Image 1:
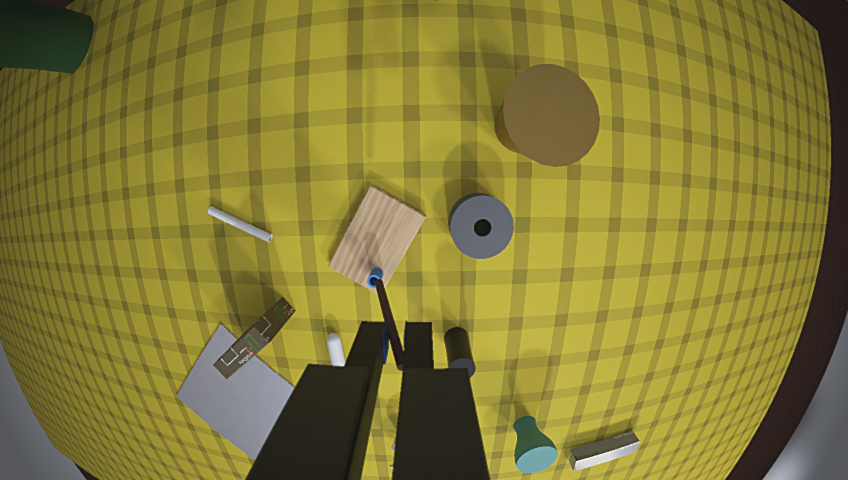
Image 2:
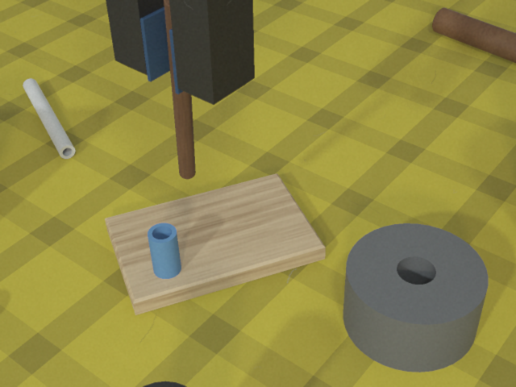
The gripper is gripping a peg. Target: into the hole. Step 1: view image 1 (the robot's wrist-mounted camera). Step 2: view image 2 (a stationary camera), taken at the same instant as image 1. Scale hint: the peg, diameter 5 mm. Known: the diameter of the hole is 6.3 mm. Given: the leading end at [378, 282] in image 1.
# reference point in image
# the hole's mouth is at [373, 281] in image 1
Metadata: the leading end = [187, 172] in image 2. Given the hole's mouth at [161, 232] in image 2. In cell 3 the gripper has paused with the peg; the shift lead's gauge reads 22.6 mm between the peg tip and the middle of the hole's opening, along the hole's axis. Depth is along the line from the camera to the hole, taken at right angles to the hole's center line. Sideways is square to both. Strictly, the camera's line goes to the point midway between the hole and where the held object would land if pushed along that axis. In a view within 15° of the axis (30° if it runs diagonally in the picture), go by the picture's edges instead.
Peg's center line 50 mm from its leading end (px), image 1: [393, 337]
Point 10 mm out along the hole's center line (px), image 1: [371, 286]
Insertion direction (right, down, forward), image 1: [0.00, -0.22, 0.97]
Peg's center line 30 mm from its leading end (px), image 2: [183, 111]
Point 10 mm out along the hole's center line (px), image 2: [158, 209]
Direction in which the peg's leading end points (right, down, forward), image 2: [-0.04, 0.52, 0.85]
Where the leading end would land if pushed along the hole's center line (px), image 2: [193, 228]
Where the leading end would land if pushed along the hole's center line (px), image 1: [383, 270]
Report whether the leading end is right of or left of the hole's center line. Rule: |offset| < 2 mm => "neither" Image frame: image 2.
Right
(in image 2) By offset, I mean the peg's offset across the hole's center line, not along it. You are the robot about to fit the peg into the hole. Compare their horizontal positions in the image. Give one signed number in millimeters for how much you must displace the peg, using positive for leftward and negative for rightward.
+10 mm
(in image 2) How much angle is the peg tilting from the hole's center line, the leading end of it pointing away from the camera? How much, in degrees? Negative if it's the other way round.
+19
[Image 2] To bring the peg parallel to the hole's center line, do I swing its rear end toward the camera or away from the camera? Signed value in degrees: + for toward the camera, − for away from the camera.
-19
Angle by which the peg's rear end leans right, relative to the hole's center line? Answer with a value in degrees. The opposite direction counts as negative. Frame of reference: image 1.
+18
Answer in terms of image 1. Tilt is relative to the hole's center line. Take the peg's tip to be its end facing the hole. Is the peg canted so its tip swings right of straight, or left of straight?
Left
